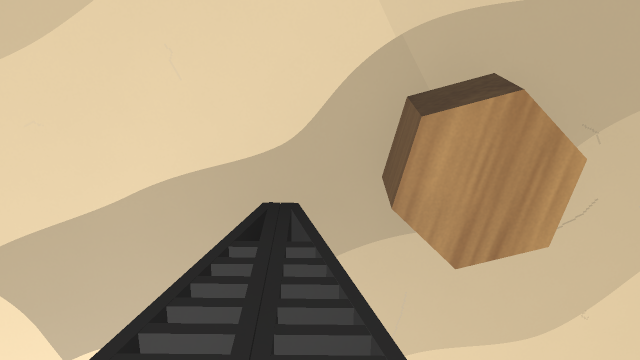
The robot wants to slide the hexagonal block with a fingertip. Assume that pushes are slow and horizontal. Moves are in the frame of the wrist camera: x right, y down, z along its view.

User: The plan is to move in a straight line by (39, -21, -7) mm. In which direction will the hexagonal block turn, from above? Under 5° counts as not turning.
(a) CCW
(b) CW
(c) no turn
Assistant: b

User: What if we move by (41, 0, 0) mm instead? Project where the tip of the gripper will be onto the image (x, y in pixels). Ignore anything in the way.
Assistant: (432, 230)
